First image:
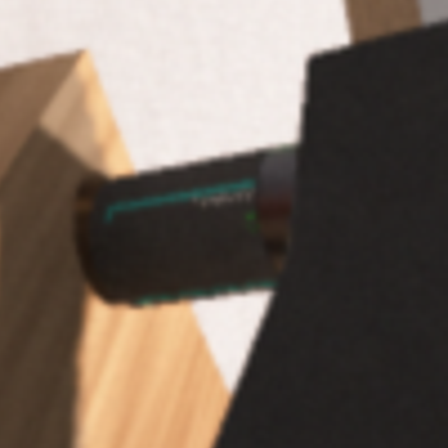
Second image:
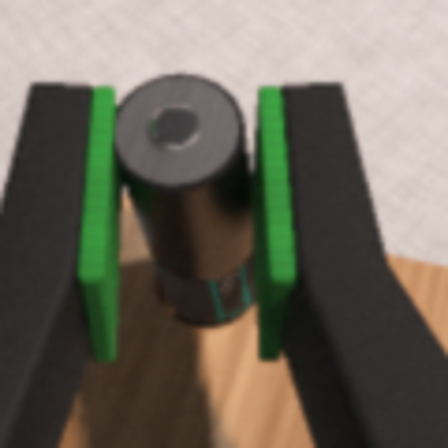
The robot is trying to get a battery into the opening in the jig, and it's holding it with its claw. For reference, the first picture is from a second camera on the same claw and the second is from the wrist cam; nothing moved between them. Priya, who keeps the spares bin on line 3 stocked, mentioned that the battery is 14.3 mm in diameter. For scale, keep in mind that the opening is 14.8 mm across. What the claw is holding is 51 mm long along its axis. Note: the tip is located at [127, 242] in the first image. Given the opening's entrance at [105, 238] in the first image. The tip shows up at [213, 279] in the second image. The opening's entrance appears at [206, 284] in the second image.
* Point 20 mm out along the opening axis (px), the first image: [279, 210]
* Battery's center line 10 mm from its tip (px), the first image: [204, 229]
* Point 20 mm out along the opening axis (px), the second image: [217, 220]
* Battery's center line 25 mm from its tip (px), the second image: [197, 217]
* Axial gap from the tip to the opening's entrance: 2.3 mm
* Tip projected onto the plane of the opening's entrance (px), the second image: [212, 286]
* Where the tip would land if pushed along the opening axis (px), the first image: [108, 245]
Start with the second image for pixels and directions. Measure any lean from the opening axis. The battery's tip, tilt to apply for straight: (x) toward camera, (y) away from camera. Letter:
x
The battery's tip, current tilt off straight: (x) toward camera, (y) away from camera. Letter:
y
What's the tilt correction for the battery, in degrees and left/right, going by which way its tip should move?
7.4° left
